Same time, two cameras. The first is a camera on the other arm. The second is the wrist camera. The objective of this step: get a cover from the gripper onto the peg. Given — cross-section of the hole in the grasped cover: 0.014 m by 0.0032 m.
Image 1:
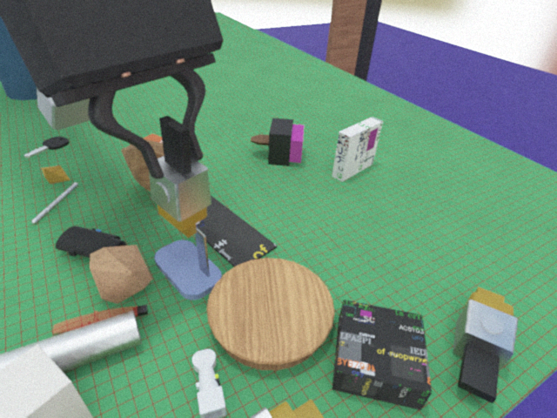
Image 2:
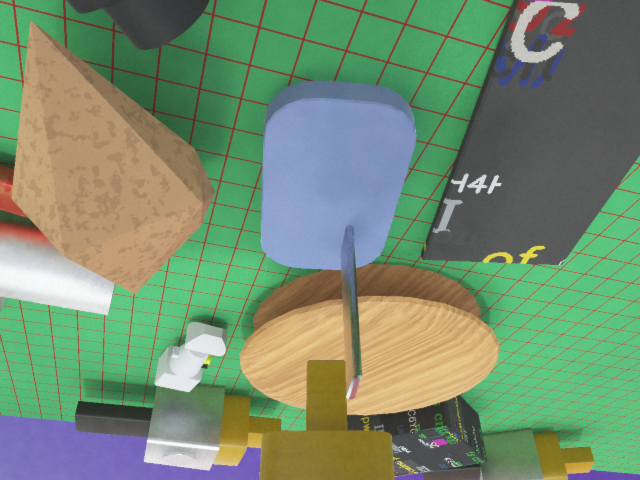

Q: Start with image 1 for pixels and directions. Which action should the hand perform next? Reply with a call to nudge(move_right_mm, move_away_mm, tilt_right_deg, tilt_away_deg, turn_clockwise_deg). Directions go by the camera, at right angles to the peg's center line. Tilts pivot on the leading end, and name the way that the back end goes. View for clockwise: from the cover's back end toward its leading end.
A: nudge(10.8, -4.6, -2, 4, 6)

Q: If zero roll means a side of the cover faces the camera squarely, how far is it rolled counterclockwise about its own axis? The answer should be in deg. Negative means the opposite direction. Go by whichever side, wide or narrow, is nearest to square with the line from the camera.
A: 34
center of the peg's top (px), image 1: (200, 231)
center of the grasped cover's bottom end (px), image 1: (184, 228)
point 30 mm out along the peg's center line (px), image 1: (196, 198)
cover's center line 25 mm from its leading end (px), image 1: (181, 203)
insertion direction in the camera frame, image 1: [-0.05, 0.79, 0.62]
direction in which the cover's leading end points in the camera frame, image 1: [-0.10, 0.74, 0.66]
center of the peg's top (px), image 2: (354, 389)
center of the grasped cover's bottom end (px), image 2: (326, 375)
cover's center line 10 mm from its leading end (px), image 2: (326, 422)
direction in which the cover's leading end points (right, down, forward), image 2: [0.00, -0.84, 0.55]
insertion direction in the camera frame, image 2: [-0.01, -0.79, 0.61]
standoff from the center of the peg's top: 0.9 mm
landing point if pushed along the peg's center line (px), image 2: (326, 371)
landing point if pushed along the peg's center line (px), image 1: (184, 229)
